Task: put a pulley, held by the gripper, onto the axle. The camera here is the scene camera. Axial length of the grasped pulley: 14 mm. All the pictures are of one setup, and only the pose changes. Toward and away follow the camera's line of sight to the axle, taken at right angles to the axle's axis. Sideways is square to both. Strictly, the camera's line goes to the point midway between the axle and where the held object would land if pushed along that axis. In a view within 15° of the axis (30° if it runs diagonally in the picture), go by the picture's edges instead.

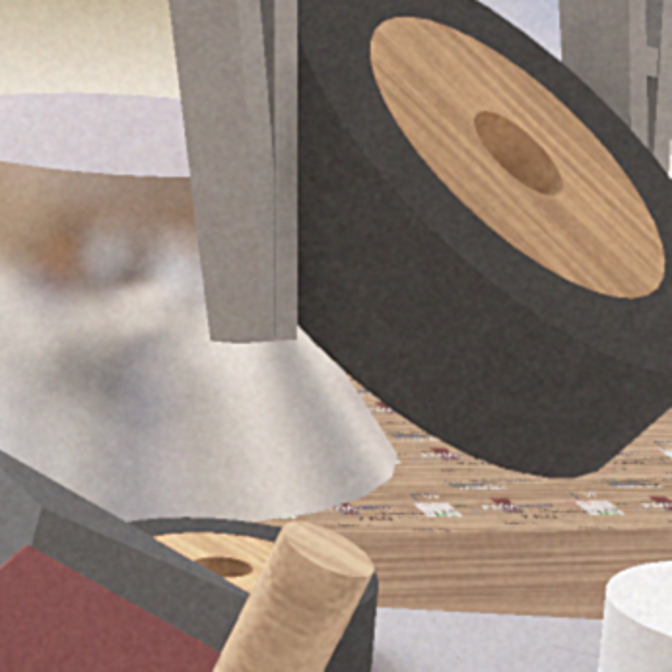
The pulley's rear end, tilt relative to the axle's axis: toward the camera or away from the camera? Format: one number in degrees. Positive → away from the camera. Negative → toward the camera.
-10

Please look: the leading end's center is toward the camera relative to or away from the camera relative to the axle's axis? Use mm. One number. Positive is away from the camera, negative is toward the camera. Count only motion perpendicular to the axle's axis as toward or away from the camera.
-8

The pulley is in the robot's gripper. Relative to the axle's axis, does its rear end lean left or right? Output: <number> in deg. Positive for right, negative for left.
18

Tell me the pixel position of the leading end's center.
(405, 264)

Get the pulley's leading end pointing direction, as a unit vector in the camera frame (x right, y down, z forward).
[-0.54, 0.66, 0.53]

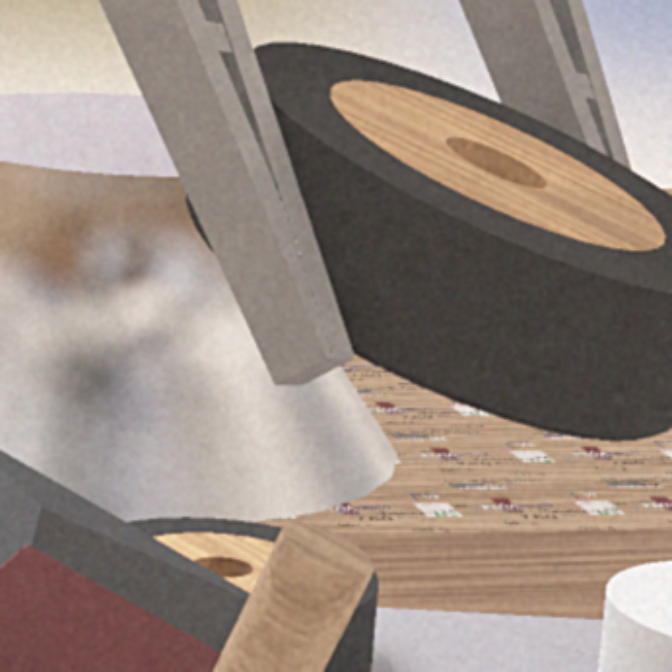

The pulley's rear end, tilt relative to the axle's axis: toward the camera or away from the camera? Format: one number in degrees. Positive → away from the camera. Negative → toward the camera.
0

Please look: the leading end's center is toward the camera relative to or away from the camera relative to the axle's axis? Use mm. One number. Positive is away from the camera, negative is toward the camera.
1

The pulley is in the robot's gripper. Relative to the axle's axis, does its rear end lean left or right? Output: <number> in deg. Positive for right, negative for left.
0

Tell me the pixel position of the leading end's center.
(426, 304)

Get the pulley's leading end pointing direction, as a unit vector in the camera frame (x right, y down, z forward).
[-0.35, 0.88, 0.33]

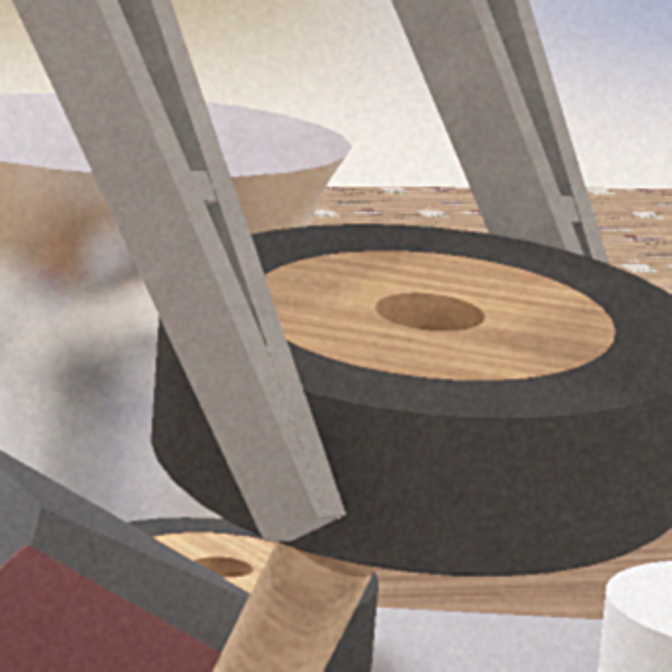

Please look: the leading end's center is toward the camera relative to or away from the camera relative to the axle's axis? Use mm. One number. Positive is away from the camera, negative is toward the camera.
-2

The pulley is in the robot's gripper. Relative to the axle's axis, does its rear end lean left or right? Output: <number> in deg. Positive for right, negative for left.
-19

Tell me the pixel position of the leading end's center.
(415, 462)

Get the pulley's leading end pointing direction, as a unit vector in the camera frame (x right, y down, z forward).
[-0.02, 0.95, 0.31]

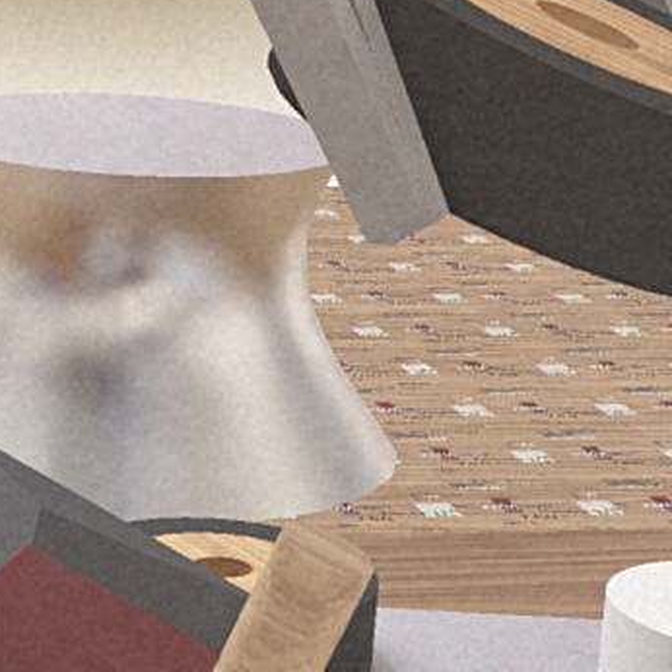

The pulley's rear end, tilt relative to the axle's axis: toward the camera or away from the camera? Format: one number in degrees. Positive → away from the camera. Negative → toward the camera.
0

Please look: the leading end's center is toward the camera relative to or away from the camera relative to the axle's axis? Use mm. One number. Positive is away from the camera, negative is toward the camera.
0

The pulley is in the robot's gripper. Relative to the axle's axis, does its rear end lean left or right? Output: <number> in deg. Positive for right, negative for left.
0

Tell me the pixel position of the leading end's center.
(514, 172)

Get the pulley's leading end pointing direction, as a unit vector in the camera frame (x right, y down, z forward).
[-0.35, 0.88, 0.33]
